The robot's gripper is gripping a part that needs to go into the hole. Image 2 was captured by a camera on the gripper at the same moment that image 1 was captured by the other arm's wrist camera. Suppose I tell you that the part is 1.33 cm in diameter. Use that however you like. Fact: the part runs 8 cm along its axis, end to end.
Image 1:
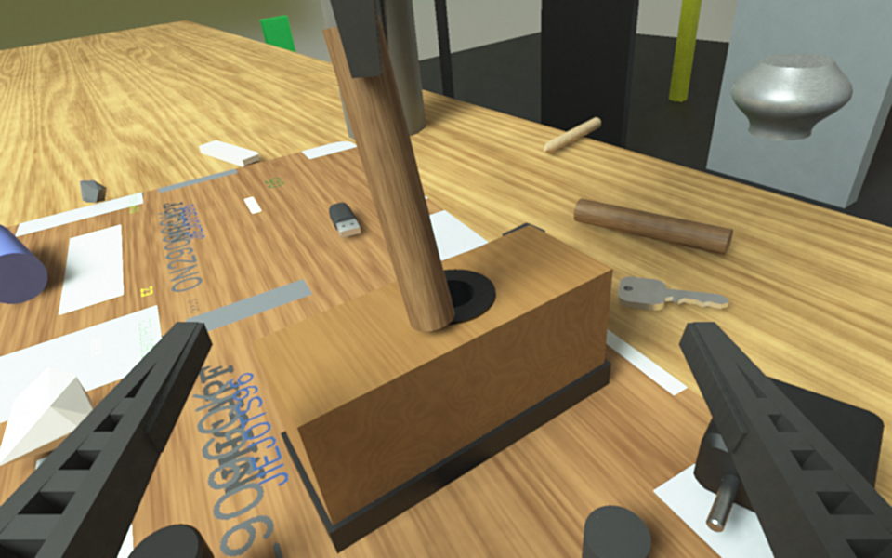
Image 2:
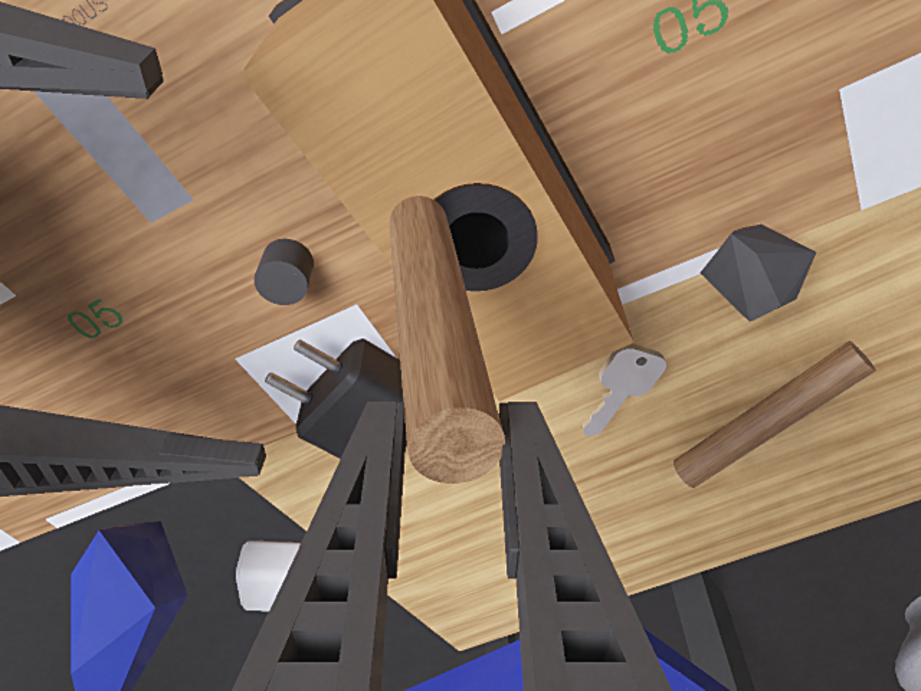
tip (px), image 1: [432, 318]
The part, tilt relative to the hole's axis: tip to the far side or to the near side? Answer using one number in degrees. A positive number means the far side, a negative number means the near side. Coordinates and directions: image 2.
7
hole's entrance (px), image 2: [476, 241]
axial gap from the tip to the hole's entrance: 1.2 mm
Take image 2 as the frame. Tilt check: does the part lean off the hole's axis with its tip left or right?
left
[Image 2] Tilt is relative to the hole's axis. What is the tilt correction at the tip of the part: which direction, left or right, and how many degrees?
Right, 6°
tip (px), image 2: [418, 223]
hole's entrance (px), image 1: [450, 293]
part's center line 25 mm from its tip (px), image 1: [411, 241]
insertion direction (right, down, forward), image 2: [0.00, -0.63, 0.78]
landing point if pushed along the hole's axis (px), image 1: [432, 321]
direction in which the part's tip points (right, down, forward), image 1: [0.22, 0.87, 0.45]
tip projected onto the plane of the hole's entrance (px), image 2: [418, 221]
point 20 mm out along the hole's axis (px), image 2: [479, 289]
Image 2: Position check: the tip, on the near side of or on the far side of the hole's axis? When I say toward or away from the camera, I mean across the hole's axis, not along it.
near side
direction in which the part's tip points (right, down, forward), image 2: [-0.11, -0.53, 0.84]
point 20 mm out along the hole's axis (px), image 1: [443, 238]
